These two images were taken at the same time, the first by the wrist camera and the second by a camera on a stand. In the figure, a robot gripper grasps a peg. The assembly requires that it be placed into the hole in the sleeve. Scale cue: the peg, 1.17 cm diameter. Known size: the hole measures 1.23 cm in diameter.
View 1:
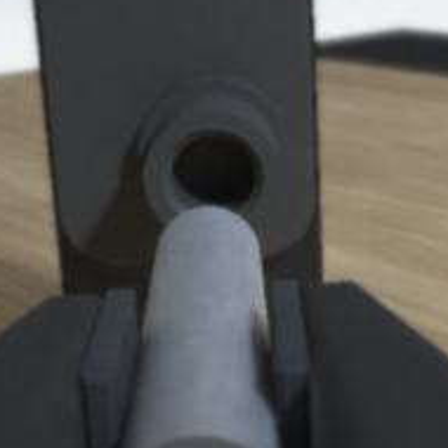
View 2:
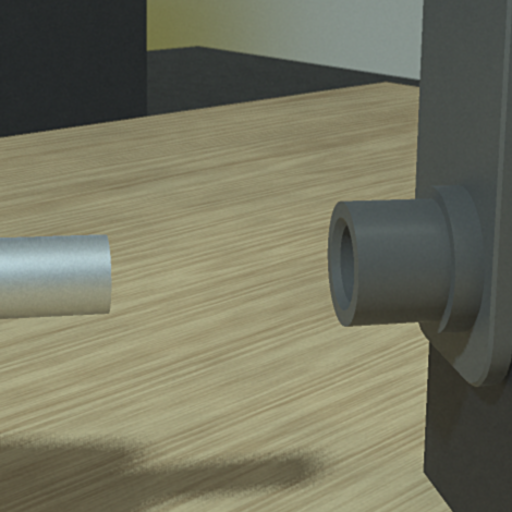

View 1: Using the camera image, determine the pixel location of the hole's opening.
(212, 179)
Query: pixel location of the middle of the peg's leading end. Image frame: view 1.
(208, 256)
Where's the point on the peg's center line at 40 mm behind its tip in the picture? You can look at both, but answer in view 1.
(203, 408)
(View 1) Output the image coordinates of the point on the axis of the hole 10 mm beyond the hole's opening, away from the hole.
(211, 197)
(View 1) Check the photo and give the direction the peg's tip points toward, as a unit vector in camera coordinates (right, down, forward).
[-0.05, -0.29, 0.96]
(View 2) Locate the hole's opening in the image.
(342, 263)
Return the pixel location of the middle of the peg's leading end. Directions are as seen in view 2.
(107, 274)
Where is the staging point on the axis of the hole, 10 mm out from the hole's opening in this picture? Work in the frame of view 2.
(279, 266)
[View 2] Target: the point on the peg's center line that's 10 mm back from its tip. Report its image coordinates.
(35, 276)
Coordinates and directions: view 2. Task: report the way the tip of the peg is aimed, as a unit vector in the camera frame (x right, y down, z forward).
[0.93, -0.02, 0.37]
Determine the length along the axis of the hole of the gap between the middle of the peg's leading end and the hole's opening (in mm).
35.5 mm
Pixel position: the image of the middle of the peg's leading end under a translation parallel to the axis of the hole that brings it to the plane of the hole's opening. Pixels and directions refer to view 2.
(342, 263)
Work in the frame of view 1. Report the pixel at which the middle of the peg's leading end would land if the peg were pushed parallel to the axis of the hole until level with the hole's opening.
(212, 178)
